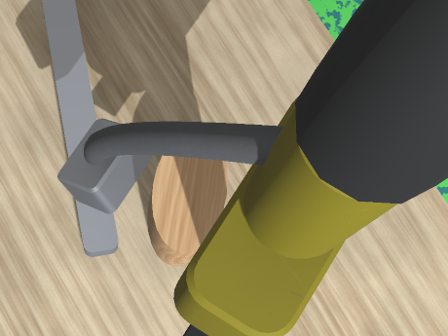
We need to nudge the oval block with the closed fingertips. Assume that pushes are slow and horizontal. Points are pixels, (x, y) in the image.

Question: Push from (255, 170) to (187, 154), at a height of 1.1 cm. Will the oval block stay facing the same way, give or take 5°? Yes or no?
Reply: No
